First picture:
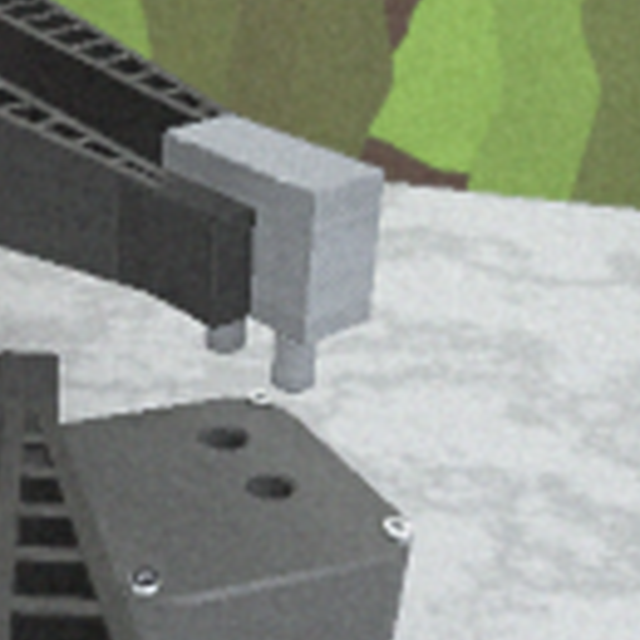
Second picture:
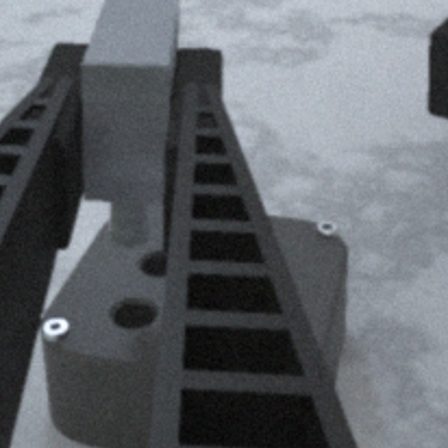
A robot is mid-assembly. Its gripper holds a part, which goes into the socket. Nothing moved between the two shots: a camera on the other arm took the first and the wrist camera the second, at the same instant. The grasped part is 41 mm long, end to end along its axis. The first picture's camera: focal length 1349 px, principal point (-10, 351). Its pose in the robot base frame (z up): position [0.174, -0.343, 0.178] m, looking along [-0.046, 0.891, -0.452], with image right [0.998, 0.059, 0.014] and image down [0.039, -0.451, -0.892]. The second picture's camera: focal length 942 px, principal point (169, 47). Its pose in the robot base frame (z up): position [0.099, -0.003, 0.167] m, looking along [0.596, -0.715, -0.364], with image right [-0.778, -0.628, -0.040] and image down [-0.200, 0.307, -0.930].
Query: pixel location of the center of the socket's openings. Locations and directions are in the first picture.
(245, 459)
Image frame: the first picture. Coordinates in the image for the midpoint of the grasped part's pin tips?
(257, 365)
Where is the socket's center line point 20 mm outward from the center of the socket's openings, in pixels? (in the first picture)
(256, 363)
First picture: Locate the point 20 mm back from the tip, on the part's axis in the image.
(263, 264)
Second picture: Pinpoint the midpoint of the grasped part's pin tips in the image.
(133, 214)
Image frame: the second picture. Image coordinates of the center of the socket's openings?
(147, 287)
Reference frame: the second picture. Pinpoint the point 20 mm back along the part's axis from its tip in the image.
(134, 125)
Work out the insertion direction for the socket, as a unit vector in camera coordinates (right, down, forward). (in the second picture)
[0.04, 0.93, 0.36]
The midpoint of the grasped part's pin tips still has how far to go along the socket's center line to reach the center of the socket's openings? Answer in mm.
19 mm
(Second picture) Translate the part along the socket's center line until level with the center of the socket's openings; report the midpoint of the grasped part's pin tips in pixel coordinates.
(138, 291)
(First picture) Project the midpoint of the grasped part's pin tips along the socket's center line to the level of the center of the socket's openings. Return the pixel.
(247, 453)
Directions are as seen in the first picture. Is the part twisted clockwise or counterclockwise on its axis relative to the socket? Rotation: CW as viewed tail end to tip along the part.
counterclockwise
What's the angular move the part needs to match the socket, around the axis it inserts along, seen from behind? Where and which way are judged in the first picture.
14 degrees clockwise
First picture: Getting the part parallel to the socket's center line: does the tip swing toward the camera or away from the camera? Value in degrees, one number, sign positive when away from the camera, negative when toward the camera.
-2
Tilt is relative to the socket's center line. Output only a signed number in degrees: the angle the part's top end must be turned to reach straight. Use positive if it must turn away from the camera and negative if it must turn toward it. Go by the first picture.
2
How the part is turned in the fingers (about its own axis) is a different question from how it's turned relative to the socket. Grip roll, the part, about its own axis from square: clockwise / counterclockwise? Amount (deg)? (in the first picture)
0°
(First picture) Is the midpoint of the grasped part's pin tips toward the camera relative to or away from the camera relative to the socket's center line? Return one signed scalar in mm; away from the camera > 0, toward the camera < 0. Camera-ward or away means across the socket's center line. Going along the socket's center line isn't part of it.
2
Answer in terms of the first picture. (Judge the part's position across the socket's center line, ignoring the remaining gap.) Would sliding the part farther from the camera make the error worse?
Yes
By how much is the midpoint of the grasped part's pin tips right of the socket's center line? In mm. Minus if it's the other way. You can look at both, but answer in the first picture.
0
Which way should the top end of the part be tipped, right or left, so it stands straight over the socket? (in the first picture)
It should be tipped right.
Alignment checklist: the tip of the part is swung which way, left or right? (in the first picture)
right
